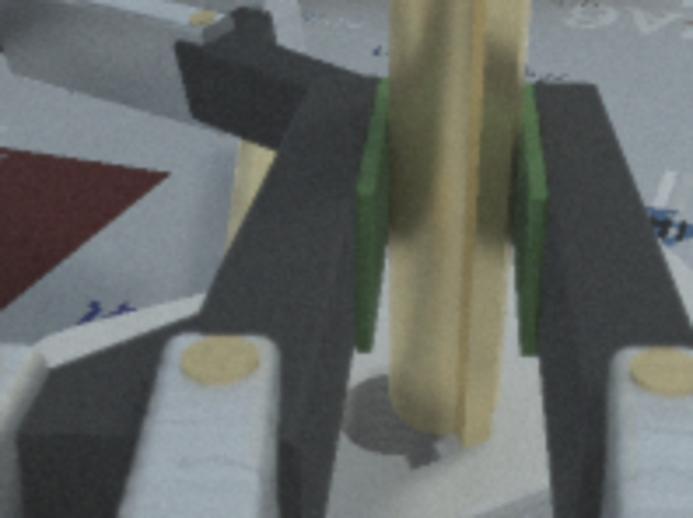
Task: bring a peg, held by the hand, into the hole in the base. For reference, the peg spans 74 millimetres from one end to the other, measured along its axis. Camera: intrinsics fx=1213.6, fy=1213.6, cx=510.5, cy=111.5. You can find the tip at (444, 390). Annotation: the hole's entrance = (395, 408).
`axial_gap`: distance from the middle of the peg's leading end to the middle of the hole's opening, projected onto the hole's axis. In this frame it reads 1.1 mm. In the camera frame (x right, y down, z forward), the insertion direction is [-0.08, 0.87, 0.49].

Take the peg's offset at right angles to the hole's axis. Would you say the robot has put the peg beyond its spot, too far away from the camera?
Yes
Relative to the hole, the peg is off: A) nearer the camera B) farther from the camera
B
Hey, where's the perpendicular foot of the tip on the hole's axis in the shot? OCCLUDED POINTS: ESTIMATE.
(395, 401)
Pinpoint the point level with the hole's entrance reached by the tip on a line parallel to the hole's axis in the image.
(444, 397)
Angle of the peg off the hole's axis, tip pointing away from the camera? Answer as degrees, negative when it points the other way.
7
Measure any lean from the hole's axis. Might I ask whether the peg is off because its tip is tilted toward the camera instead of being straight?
No
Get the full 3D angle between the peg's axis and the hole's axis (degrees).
7 degrees
